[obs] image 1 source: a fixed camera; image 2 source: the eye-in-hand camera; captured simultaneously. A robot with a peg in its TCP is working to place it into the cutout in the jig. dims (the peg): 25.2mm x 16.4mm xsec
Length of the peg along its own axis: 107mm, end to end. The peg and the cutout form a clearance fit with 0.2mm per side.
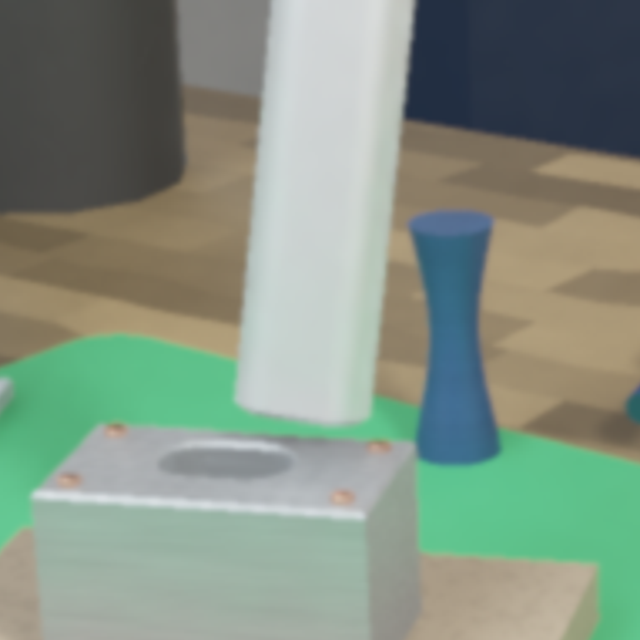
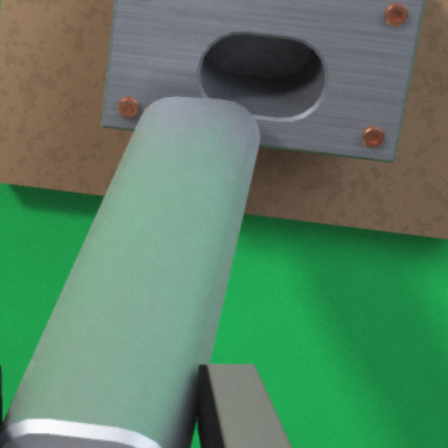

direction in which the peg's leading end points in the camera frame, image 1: [-0.12, 0.95, 0.30]
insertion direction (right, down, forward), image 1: [0.02, 0.91, 0.40]
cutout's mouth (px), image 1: (225, 459)
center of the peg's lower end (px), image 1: (302, 412)
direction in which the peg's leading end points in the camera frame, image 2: [0.22, -0.44, 0.87]
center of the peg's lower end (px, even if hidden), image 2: (199, 132)
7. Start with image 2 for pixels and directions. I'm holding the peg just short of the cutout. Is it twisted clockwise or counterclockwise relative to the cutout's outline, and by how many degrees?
Counterclockwise, 6 degrees.
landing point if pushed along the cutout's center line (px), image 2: (199, 124)
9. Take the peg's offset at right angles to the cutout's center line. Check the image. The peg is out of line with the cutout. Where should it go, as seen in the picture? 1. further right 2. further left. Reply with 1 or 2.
1
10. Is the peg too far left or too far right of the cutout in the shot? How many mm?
Left, 13.3 mm
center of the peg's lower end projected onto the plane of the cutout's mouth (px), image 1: (303, 441)
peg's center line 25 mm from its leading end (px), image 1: (315, 279)
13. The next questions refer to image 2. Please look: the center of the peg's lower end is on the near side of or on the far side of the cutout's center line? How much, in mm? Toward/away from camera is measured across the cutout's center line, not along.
far side, 9.5 mm
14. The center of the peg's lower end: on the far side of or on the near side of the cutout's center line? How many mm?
far side, 9.5 mm
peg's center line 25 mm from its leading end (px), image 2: (180, 187)
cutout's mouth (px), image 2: (262, 77)
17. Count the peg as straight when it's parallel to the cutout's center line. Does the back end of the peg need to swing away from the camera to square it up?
No
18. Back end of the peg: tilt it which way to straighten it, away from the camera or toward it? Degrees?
Toward the camera, 7°
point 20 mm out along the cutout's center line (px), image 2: (266, 104)
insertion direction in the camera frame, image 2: [0.10, -0.33, 0.94]
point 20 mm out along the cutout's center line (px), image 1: (219, 355)
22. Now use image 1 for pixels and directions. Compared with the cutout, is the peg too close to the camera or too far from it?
Too far
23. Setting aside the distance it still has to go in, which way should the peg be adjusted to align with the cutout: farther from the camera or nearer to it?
Nearer
